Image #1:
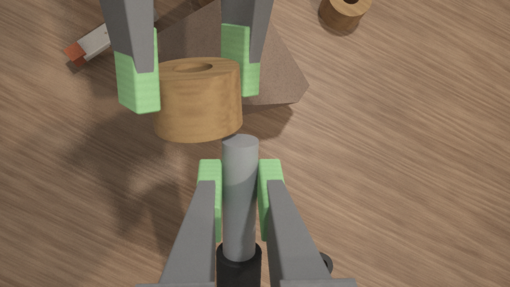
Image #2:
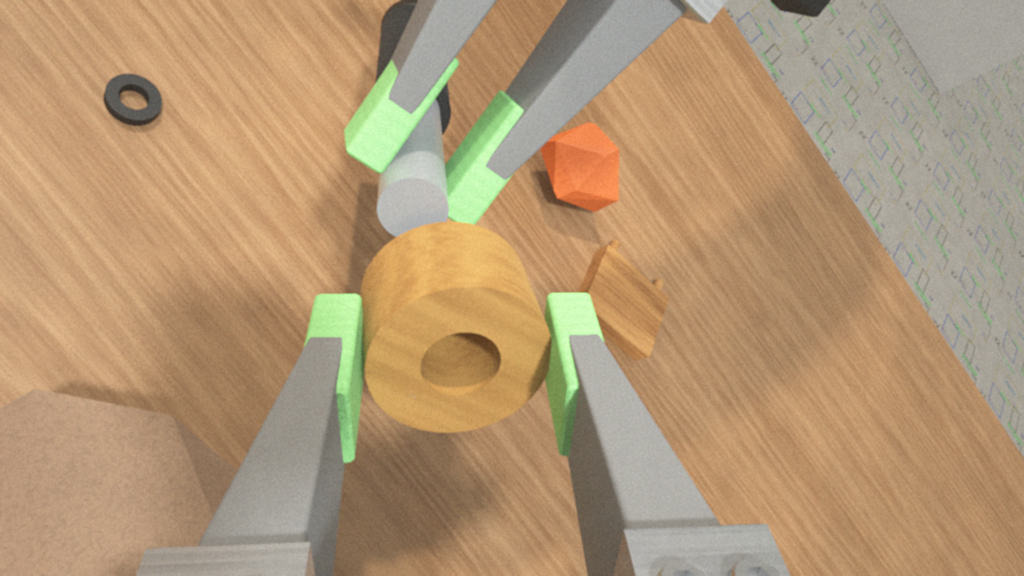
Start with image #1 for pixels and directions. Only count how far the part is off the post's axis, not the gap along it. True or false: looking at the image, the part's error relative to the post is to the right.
False
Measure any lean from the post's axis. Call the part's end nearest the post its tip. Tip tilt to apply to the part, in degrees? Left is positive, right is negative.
+4°
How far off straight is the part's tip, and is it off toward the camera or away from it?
3°, away from the camera
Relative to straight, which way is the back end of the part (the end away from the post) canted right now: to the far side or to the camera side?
Camera side
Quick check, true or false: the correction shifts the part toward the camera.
True
